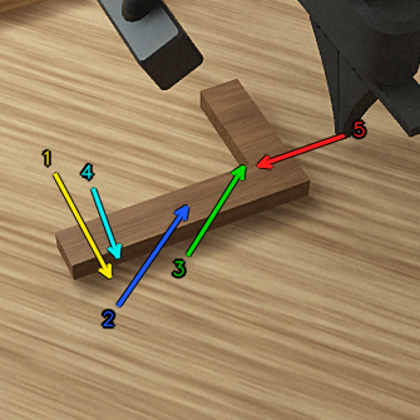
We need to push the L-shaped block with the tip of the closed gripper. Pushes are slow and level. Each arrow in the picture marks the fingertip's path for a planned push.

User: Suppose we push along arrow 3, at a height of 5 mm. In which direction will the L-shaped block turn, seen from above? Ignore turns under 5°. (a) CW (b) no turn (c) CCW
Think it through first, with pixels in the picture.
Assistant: The push goes from [188, 254] to [243, 167].
In the picture, it goes mostly up.
The center of mass is at [204, 184].
The push's line passes right of the center of mass.
Pushing up, right of the center of mass, turns it counterclockwise.
Answer: c
